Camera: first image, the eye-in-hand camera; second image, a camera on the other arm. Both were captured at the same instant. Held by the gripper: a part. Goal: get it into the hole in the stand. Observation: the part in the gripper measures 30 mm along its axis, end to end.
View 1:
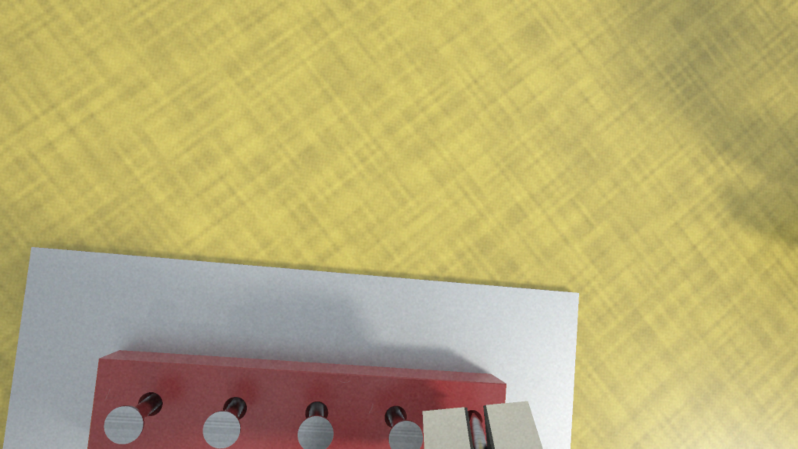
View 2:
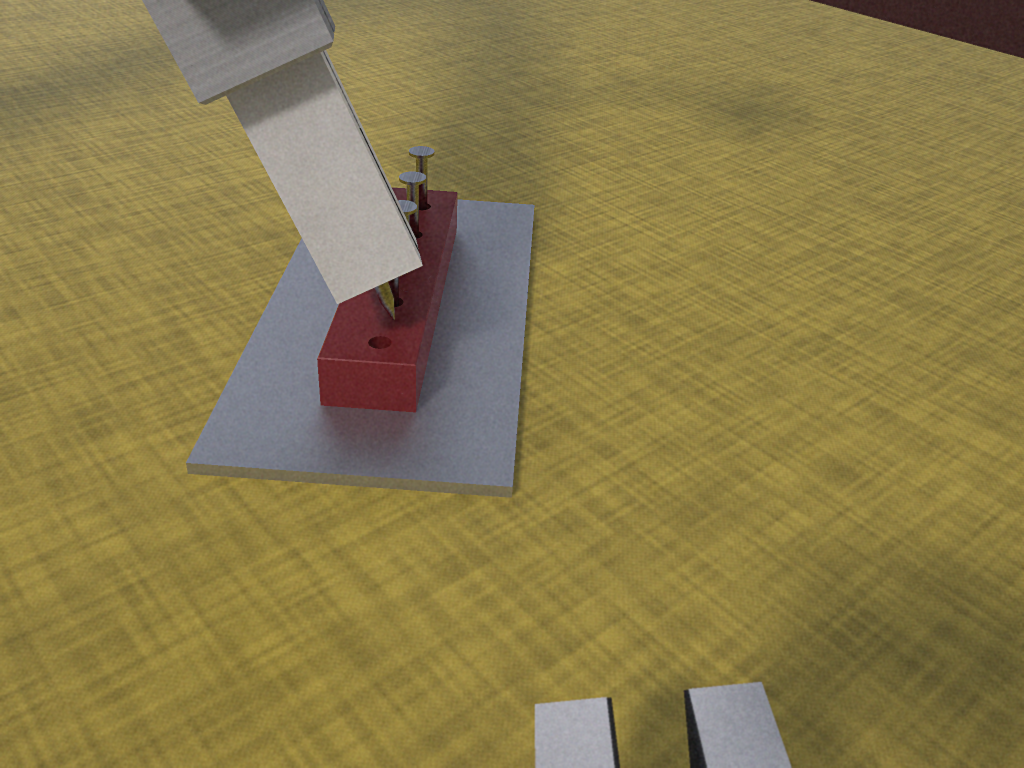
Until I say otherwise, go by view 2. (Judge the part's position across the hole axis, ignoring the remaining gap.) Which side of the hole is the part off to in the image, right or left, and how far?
Right, 4 mm
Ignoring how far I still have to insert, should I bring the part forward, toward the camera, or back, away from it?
I should bring it forward.
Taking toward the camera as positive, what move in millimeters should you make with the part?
1 mm
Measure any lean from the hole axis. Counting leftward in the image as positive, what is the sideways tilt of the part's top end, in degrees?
17.5°
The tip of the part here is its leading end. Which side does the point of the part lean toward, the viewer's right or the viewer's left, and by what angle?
The viewer's right, 17.5°
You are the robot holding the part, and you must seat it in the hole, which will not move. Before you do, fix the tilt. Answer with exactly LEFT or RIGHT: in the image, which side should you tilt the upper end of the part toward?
RIGHT
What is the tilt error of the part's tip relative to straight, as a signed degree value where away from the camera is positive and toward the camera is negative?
-10.7°
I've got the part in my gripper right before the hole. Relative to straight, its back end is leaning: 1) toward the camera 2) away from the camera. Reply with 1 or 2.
2
